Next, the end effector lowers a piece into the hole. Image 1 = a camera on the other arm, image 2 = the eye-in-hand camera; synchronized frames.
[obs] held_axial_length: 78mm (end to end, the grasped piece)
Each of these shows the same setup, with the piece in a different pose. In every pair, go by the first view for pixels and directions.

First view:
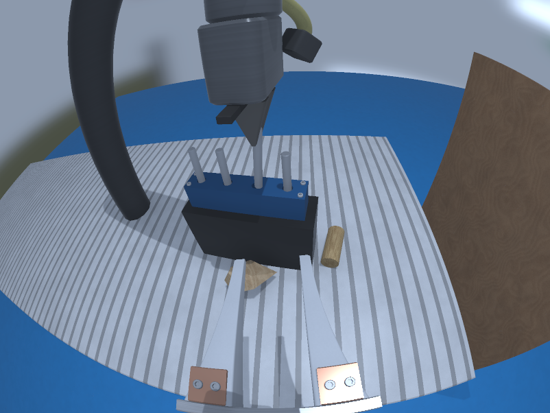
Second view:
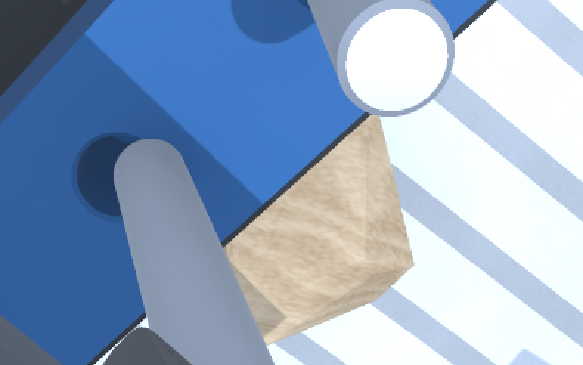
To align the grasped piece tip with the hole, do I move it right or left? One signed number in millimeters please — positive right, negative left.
-2
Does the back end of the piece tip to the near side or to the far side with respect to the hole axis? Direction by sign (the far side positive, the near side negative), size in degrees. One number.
-7
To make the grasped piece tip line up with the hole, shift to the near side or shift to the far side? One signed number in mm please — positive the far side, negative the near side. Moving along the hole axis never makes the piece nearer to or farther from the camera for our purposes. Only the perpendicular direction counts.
3
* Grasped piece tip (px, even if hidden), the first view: (258, 186)
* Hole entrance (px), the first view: (256, 185)

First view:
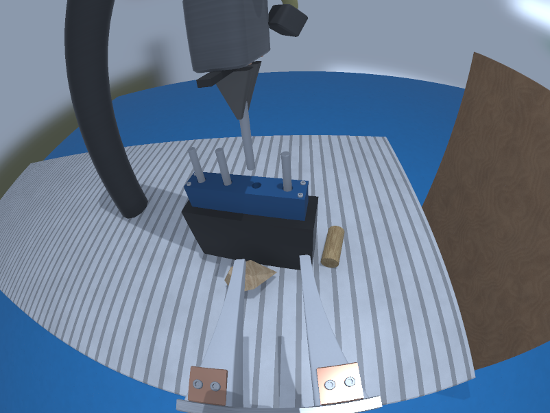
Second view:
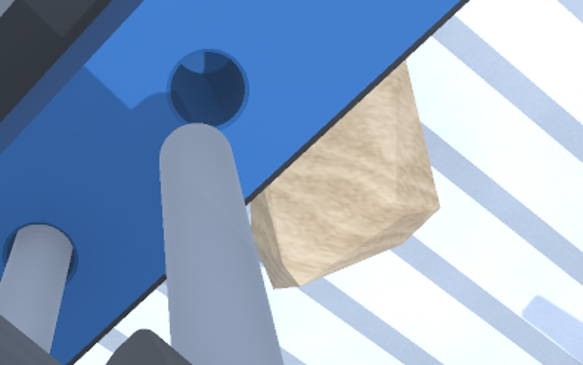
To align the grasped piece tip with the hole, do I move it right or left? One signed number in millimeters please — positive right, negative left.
2
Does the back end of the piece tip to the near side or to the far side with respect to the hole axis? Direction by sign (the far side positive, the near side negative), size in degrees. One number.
-2
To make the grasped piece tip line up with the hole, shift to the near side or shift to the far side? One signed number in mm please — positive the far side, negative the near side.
-1
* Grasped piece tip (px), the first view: (251, 168)
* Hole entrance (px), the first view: (256, 185)

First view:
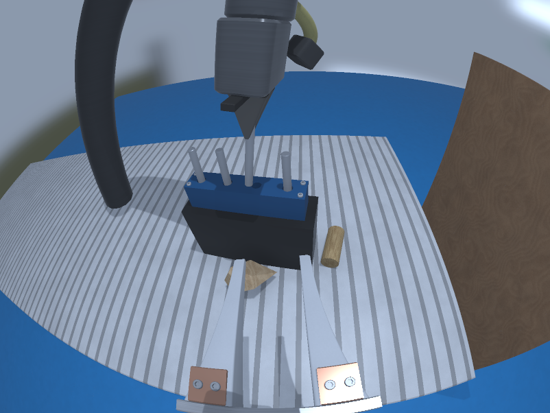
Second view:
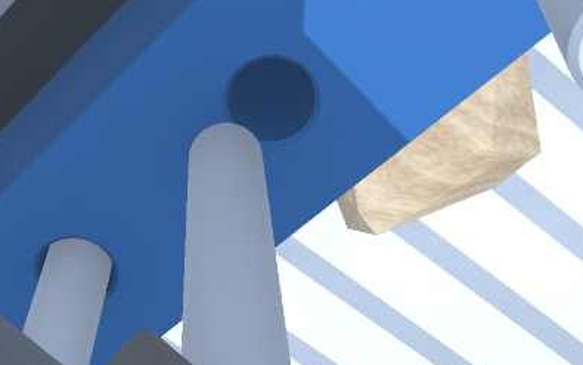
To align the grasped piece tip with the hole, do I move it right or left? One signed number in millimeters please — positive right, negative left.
9
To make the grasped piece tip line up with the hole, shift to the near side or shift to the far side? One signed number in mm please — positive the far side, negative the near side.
-3
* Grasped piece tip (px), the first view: (248, 184)
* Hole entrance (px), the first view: (256, 185)

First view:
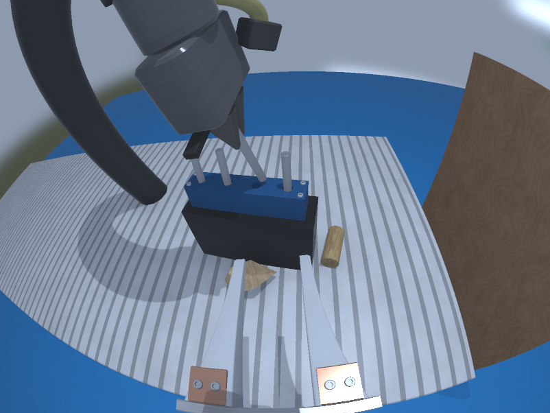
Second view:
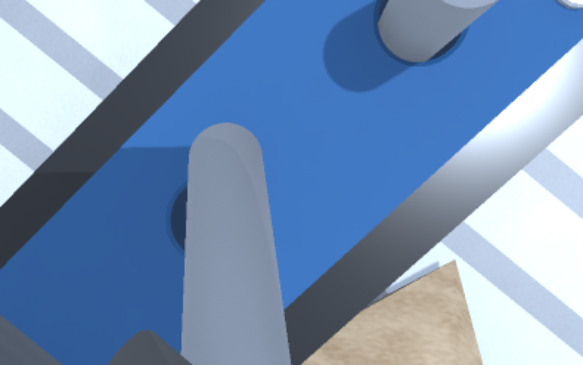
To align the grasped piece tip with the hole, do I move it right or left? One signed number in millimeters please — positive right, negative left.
-9
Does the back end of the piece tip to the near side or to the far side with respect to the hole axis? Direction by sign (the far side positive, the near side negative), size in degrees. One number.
-13
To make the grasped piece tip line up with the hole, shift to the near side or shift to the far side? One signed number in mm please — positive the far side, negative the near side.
-1
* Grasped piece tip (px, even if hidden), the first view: (262, 178)
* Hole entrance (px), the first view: (256, 185)

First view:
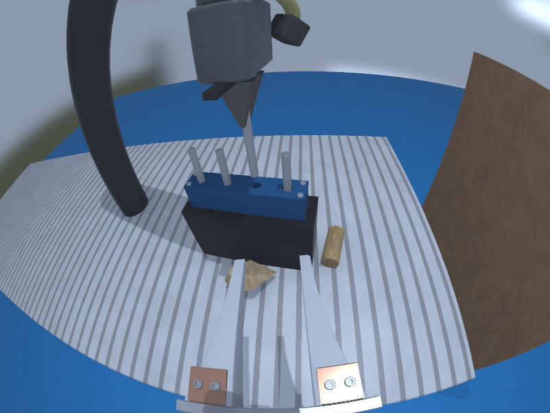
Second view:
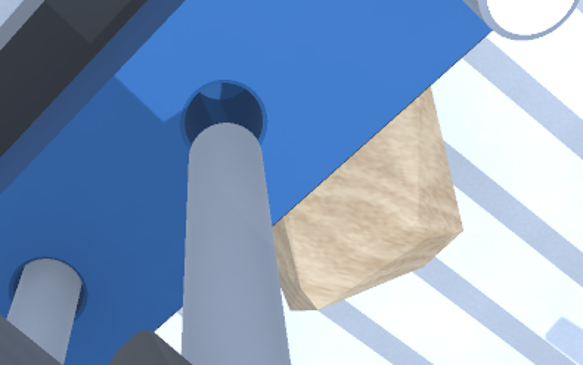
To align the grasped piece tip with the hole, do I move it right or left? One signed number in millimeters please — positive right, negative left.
0
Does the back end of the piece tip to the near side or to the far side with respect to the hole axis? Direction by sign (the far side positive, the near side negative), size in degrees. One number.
0
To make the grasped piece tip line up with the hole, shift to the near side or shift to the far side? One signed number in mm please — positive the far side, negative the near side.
0
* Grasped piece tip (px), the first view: (254, 175)
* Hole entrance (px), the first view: (256, 185)

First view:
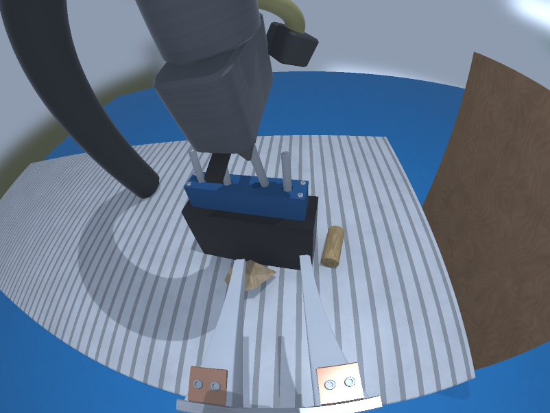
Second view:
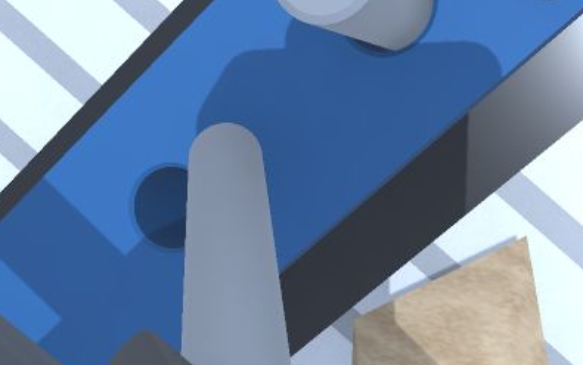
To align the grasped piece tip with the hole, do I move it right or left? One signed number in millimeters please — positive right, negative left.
-10
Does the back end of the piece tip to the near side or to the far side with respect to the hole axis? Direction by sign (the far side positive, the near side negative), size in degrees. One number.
-20
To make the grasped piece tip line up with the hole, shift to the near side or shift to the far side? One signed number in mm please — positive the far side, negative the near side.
5
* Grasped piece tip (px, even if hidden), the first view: (264, 183)
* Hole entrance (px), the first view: (256, 185)
